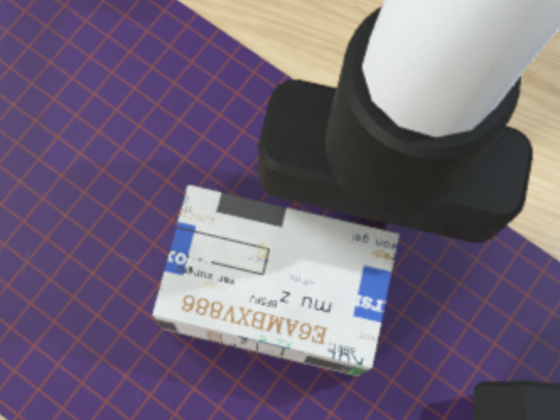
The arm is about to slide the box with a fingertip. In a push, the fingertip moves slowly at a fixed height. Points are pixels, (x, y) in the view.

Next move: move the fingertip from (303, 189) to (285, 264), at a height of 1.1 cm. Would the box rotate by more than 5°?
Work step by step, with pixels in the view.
In the view, it goes mostly down.
The center of mass is at (276, 283). Projected to the push's height, it's at (275, 288).
The push's line passes through the center of mass.
Pushing down, through the center of mass, slides it with almost no turn.
Answer: No
